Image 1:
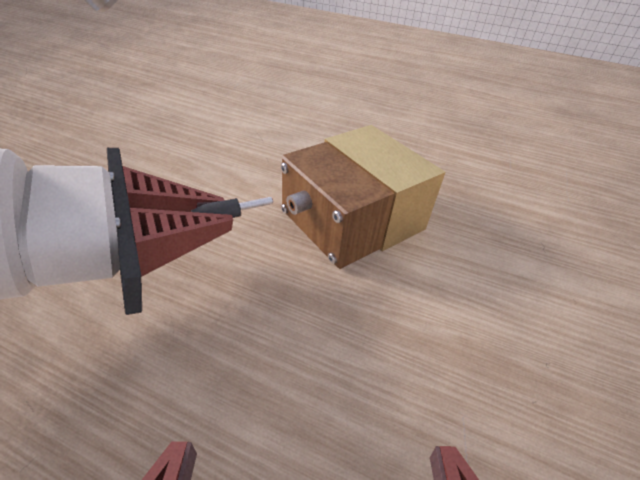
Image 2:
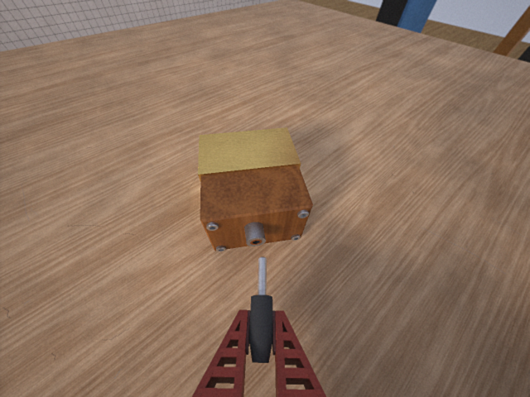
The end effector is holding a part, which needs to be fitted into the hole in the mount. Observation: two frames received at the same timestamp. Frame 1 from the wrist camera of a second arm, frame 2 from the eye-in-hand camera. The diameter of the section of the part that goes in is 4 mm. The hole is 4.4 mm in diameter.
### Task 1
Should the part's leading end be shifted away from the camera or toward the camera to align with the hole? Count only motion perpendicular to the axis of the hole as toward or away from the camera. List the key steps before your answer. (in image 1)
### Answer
Image 1: tip at (272, 200), hole at (291, 205)
Image 2: tip at (262, 257), hole at (256, 242)
Let g be the gap along the axis, d the offset away from image 1's camera, and s the offset downward in image 1
s ≈ -6.1 mm
In image 1 it looks 8.6 mm out along the axis: 0.91 g + 0.43 d + 0.01 s = 8.6
In image 2 it looks 2.0 mm across the axis (right is positive): -0.77 d + 0.64 s = 2.0
Solving: g = 13.1 mm, d = -7.7 mm
So: Away
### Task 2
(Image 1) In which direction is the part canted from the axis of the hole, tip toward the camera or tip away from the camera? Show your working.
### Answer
If it were straight, the part would be seen about 67° from end-on
It's seen about 74° from end-on
Its tail end leans 74 - 67 = 7° away from the camera, so its tip points toward the camera
So: Toward
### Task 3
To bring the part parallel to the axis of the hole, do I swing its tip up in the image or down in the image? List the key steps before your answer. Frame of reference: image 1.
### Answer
Tip at (272, 200)
30 mm back along its center line: (214, 212)
If it were straight, that would be at (218, 219)
The difference has a component of 8.7 px up in the image
At about 2.07 px/mm, that's 8.7 / 2.07 = 4.2 mm
Its tail end leans asin(4.2 / 30) = 8° that way, so its tip points down in the image
So: Up
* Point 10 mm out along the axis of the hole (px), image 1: (276, 211)
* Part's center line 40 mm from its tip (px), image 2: (260, 360)
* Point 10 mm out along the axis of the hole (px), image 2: (258, 259)
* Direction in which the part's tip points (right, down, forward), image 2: [0.01, -0.79, 0.61]
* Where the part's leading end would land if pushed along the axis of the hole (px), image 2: (258, 234)
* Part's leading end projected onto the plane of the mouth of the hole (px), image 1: (293, 192)
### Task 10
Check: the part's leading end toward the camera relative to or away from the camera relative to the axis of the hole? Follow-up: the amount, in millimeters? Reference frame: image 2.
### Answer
Toward, 9.6 mm
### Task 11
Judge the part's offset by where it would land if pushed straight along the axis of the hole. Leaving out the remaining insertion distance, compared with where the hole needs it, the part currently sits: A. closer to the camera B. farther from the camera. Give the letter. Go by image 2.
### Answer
A
